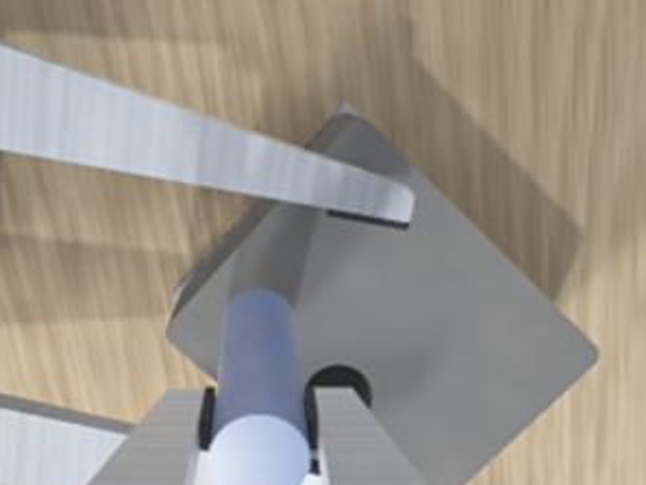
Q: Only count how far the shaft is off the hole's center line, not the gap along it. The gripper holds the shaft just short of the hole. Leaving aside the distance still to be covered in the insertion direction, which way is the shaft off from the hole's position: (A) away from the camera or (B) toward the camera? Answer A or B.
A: B

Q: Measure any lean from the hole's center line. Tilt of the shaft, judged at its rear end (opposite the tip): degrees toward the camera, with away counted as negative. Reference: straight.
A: -4°

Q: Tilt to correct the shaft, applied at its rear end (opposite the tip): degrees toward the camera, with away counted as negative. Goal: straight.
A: 4°

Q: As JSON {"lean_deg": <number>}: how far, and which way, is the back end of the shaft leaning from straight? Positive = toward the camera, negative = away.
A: {"lean_deg": -4}

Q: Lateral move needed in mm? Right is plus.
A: 15 mm

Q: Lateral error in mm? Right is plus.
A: -15 mm
